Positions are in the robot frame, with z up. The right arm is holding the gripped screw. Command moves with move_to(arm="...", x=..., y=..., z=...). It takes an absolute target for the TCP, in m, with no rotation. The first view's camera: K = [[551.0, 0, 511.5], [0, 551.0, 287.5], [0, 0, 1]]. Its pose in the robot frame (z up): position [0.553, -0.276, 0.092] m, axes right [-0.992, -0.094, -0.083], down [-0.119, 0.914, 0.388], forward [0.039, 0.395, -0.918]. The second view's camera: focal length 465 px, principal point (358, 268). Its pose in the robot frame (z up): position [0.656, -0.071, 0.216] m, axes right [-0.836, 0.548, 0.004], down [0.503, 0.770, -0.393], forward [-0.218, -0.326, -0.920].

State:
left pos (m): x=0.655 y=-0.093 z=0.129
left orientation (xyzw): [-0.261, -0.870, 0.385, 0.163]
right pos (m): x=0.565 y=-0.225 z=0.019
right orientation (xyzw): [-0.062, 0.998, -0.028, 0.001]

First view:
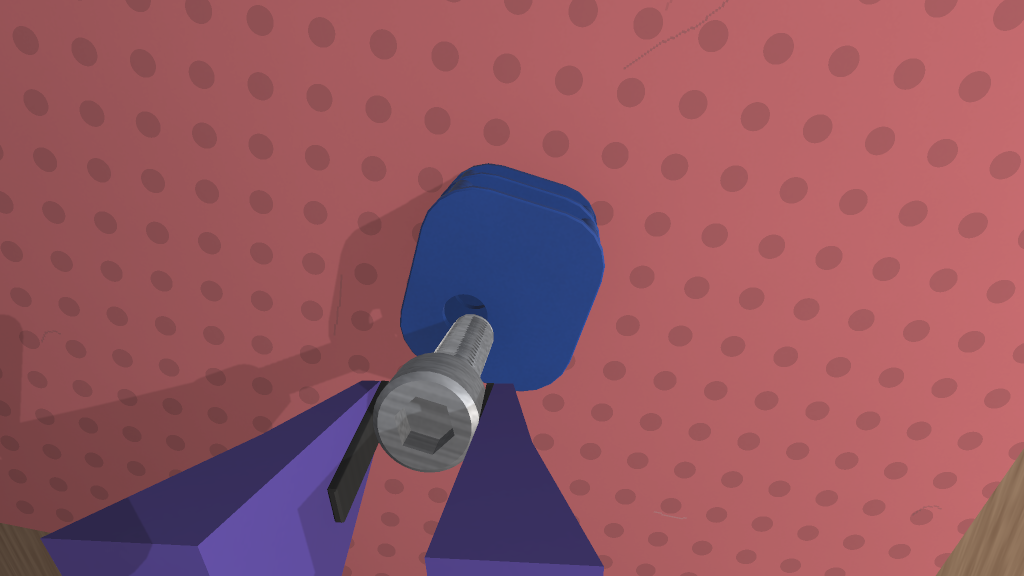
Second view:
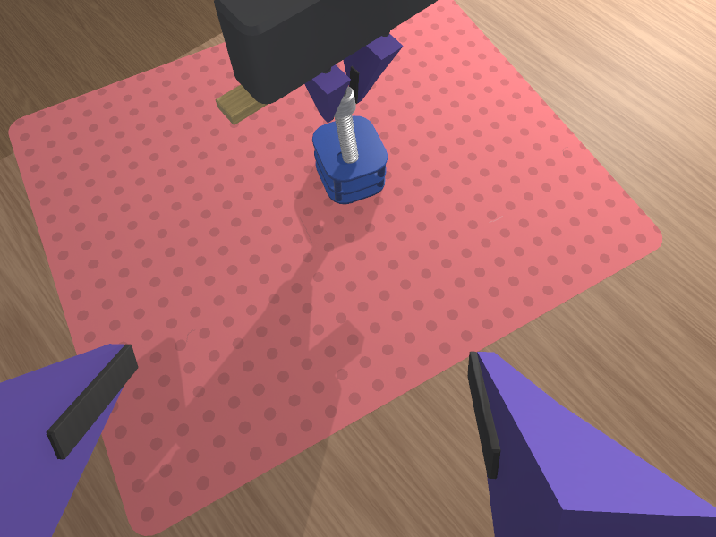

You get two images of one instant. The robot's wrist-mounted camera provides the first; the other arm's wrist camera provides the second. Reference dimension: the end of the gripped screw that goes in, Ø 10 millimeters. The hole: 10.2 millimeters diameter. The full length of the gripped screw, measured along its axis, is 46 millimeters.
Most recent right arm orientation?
[-0.062, 0.998, -0.028, 0.001]
